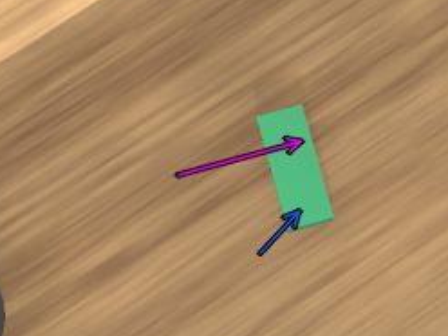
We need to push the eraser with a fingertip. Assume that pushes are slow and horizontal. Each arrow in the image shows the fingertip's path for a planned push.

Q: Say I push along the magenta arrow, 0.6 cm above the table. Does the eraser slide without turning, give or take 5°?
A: No.
